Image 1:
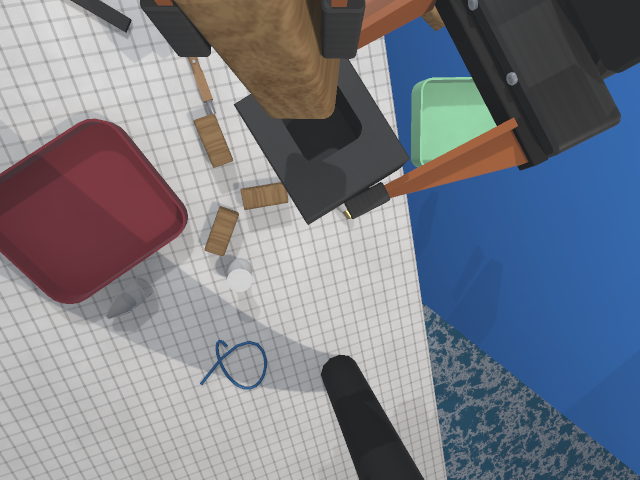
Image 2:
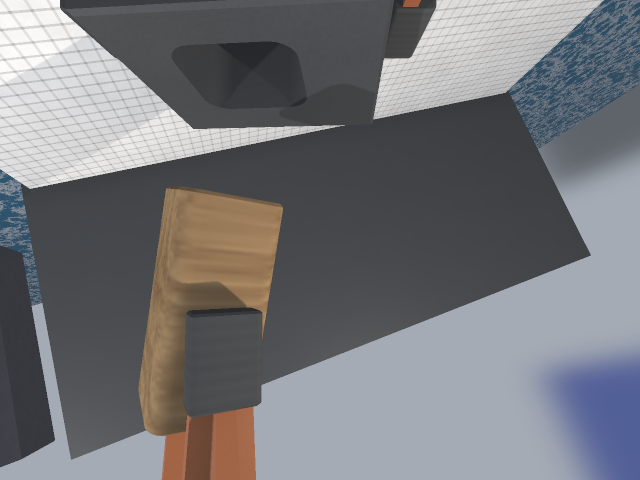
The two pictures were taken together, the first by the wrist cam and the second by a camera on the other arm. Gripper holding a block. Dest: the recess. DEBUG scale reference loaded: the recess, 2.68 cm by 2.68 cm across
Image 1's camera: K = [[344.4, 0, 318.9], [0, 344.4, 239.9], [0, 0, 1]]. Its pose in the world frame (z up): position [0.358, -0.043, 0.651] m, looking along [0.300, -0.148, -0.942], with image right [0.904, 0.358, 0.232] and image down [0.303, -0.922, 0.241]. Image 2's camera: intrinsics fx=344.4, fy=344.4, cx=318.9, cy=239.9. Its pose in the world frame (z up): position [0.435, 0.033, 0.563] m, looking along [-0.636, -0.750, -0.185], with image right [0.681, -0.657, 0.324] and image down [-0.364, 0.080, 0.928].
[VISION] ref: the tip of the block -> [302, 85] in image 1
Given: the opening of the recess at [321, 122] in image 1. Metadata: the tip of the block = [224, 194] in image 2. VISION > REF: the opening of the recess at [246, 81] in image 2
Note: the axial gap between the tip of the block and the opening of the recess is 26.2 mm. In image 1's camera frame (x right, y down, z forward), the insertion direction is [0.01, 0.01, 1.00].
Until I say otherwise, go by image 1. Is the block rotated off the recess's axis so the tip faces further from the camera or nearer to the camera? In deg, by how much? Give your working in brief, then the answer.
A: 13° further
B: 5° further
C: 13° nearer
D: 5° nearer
Tip at [302, 85]
30 mm back along its center line: [270, 21]
If it were straight, that would be at [295, 28]
The difference has a component of 10.6 px further from the camera
At about 4.09 px/mm, that's 10.6 / 4.09 = 2.6 mm
Its rear end leans asin(2.6 / 30) = 5° that way, so its tip points nearer to the camera
Answer: D
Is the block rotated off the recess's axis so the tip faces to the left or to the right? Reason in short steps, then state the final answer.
Tip at [302, 85]
30 mm back along its center line: [270, 21]
If it were straight, that would be at [295, 28]
The difference has a component of 24.7 px to the left
At about 4.11 px/mm, that's 24.7 / 4.11 = 6.0 mm
Its rear end leans asin(6.0 / 30) = 12° that way, so its tip points to the right
Answer: Right
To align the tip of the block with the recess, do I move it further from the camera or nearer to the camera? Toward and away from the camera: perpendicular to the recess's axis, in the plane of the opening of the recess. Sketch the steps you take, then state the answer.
Image 1: tip at [302, 85], recess at [321, 122]
Image 2: tip at [224, 194], recess at [246, 81]
Let g be the gap along the axis, d the offset away from image 1's camera, and s the offset to the right in image 1
s ≈ -5.9 mm
In image 1 it looks 11.6 mm out along the axis: 0.33 g + 0.94 d + 0.06 s = 11.6
In image 2 it looks 25.4 mm out along the axis: 0.87 g - 0.09 d - 0.48 s = 25.4
Solving: g = 26.3 mm, d = 3.5 mm
Answer: Nearer
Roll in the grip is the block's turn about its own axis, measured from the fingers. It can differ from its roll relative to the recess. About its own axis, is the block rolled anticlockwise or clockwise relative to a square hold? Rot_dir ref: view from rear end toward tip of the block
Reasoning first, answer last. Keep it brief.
Across its tip, its midline runs from [271, 85] to [335, 84]
Square in the fingers, that would run from [271, 88] to [335, 81]
So it's rolled about 6° clockwise
Answer: Clockwise
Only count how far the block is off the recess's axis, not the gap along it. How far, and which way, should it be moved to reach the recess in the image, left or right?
5.9 mm right
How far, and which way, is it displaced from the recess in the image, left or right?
5.9 mm left
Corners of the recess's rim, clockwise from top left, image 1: [276, 111], [332, 76], [367, 132], [310, 167]
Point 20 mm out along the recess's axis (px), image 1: [321, 101]
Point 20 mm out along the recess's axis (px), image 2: [244, 164]
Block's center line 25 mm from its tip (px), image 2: [209, 296]
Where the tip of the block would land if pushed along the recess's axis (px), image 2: [227, 90]
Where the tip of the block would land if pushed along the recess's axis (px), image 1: [306, 114]
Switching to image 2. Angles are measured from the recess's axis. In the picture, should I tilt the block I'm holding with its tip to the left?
Yes
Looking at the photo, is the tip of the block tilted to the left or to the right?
To the right.
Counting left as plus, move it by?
-4.3 mm
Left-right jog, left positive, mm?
-4.3 mm
